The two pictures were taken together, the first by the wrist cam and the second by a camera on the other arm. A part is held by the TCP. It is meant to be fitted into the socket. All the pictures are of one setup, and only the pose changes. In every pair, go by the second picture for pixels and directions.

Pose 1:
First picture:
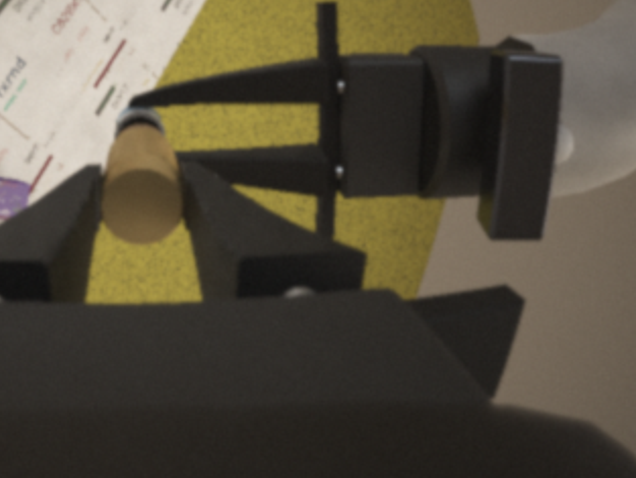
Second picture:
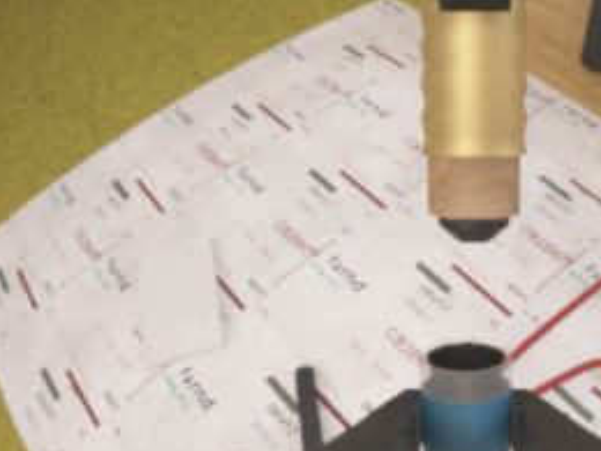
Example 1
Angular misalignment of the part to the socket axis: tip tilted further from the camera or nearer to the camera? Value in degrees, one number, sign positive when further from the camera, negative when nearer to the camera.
-1

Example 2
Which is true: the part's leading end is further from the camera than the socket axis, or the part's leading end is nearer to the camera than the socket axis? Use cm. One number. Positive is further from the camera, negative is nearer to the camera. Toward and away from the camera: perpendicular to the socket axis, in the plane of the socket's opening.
0.00

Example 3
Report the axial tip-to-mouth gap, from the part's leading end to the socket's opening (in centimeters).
2.51

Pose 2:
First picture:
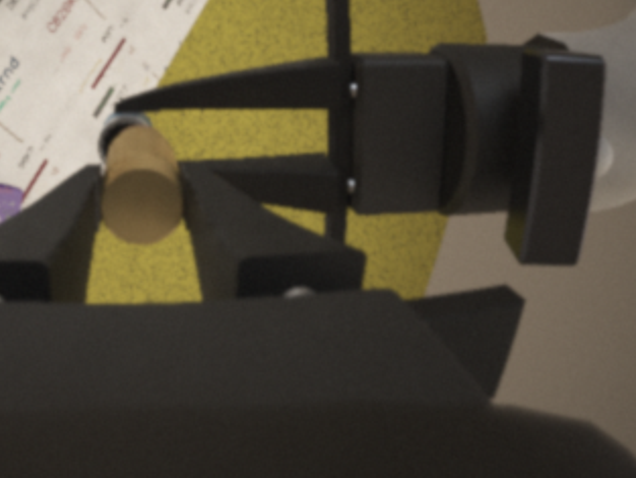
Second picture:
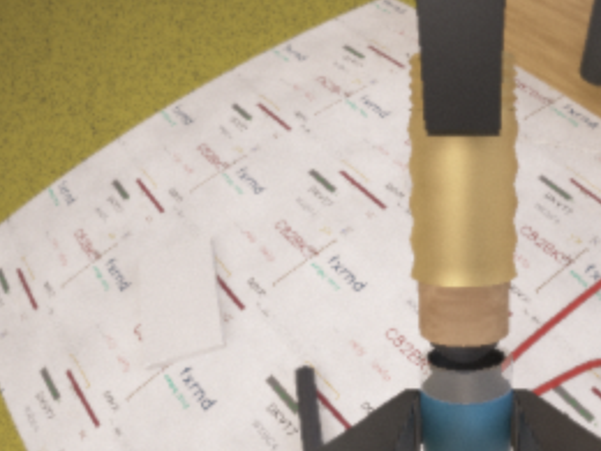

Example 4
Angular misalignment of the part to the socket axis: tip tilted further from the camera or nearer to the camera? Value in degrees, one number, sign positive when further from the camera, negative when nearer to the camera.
0

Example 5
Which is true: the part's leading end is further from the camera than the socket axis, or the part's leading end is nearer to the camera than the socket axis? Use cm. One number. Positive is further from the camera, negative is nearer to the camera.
-0.49

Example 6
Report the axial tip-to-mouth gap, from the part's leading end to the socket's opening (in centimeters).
0.17

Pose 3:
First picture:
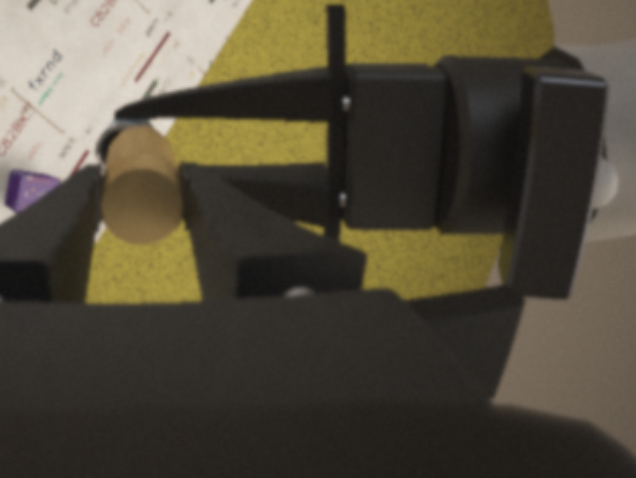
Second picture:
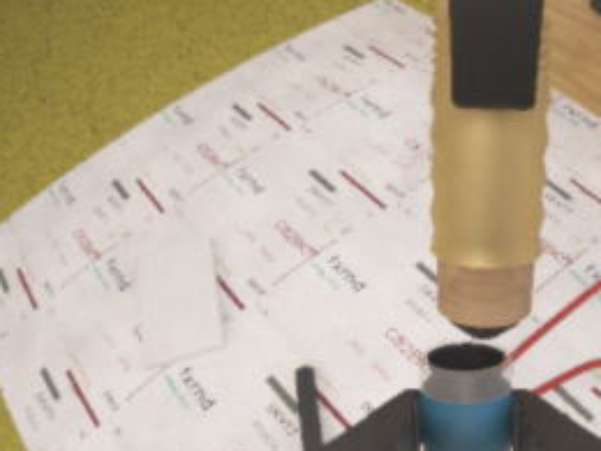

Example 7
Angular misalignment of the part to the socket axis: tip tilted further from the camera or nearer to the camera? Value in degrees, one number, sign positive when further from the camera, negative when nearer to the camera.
7

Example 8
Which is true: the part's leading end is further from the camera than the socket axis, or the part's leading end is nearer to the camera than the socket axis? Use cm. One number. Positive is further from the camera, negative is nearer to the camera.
-0.80

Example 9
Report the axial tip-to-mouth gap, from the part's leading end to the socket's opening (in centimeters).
0.80

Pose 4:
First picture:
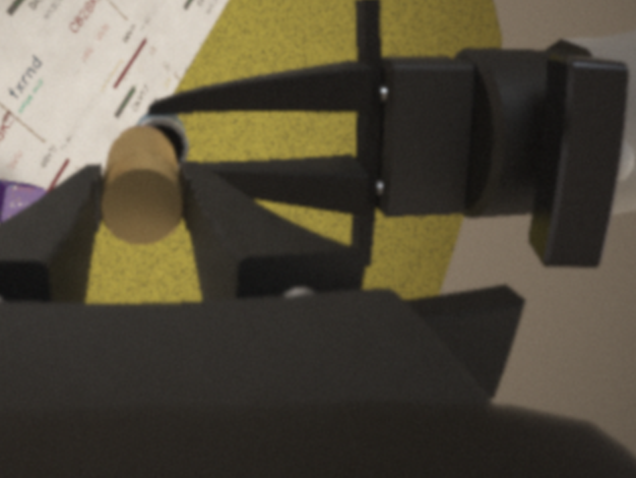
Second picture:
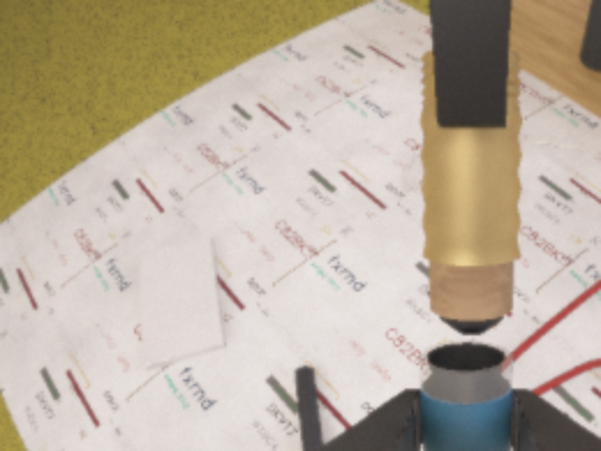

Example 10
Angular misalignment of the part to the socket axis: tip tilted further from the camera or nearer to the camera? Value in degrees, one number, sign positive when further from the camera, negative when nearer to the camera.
2

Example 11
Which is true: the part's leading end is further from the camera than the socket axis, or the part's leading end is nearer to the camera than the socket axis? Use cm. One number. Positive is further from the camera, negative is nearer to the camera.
0.66

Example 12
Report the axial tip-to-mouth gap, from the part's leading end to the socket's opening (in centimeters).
0.35

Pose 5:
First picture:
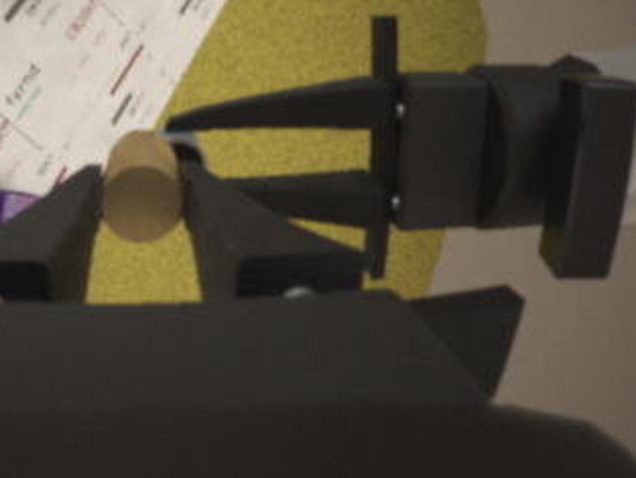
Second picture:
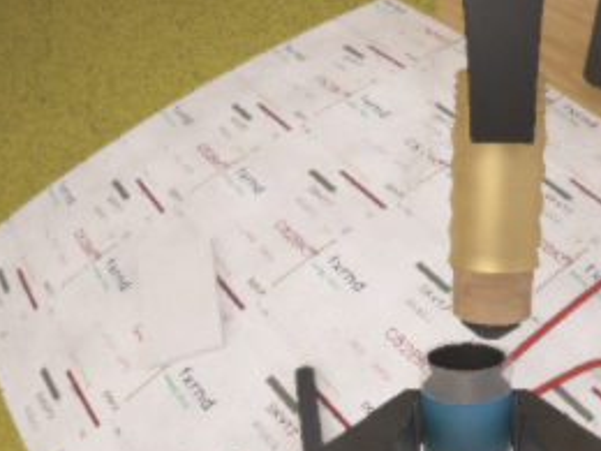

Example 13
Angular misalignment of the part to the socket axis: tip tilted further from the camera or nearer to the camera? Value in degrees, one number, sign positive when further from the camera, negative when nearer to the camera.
0

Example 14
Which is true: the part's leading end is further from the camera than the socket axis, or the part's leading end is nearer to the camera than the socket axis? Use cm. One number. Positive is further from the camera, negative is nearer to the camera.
1.28

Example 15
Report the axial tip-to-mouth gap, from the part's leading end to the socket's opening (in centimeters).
0.03
